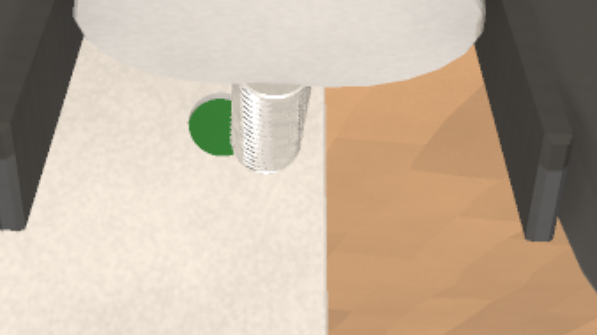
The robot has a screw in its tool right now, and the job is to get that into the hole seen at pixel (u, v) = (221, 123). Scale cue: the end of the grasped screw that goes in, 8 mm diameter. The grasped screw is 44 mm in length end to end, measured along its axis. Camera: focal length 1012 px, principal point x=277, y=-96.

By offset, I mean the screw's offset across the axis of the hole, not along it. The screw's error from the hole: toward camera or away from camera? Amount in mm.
Toward camera, 6.2 mm.
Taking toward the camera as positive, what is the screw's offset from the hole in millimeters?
6.2 mm
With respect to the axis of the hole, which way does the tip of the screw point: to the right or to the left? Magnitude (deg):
right, 5 degrees
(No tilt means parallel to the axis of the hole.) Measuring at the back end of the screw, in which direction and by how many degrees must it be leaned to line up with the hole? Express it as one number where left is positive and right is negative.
-5°
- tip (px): x=266, y=140
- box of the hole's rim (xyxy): [188, 92, 255, 156]
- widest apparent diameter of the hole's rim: 67 px
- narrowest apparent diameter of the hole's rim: 63 px
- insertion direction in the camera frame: [-0.13, 0.55, 0.83]
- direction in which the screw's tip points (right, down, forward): [-0.04, 0.56, 0.83]
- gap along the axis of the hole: 14.4 mm
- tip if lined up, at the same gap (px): x=232, y=77
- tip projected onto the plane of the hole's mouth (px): x=252, y=182
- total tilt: 5 degrees
